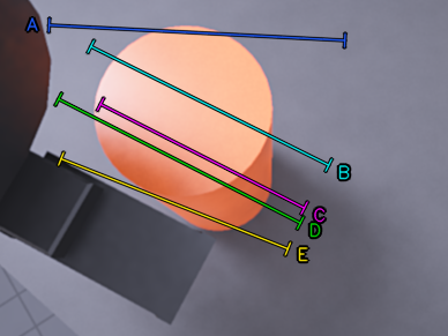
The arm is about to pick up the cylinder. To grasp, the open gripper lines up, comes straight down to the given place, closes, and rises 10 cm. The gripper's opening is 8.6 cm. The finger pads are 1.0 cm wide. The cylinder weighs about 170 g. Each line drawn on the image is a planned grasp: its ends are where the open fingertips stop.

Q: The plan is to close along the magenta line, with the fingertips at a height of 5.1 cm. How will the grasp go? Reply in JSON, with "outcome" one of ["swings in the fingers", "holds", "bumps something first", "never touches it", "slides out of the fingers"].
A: {"outcome": "holds"}
